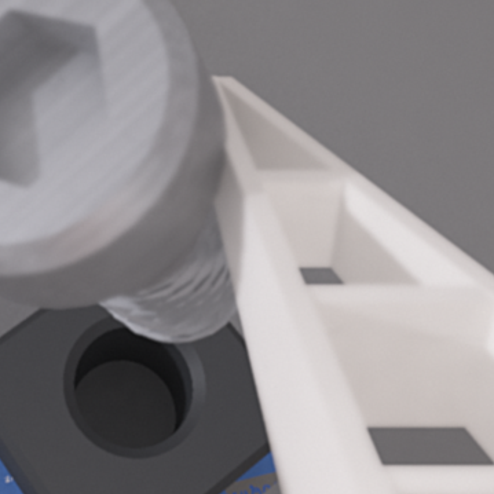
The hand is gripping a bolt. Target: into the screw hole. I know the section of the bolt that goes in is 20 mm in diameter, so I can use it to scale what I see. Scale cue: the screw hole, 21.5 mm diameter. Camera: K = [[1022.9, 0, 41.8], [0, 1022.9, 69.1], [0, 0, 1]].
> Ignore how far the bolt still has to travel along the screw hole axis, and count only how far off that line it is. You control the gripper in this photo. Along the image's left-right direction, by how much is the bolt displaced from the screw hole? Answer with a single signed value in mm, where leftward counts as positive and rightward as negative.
-1.6 mm
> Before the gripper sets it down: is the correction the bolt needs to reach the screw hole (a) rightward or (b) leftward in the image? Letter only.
b
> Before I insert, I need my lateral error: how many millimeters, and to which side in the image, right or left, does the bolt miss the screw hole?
1.6 mm, right
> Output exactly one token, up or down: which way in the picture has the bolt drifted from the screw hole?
up
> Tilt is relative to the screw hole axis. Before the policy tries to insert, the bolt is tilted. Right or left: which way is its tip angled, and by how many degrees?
Right, 21 degrees
